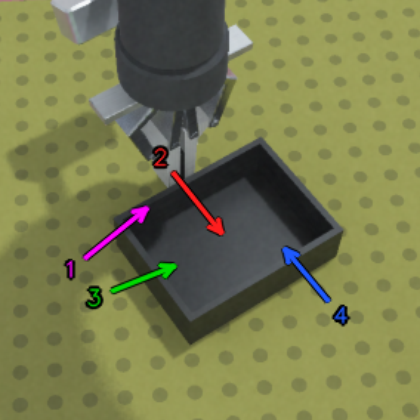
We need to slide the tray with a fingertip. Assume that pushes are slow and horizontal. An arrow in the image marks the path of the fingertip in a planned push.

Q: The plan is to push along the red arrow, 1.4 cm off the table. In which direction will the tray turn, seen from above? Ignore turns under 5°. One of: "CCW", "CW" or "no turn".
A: no turn
